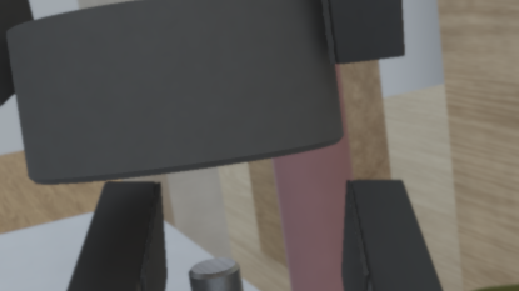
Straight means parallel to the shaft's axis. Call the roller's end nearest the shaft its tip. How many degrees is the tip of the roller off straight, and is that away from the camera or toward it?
9°, toward the camera

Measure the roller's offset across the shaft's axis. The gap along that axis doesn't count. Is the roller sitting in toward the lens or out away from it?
out

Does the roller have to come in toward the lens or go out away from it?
in

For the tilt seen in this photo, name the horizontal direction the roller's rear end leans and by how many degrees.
Right, 2°

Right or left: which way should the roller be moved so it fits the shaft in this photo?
right

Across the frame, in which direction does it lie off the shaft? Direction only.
left

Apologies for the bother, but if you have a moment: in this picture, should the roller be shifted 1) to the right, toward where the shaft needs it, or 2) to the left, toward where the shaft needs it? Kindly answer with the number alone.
1
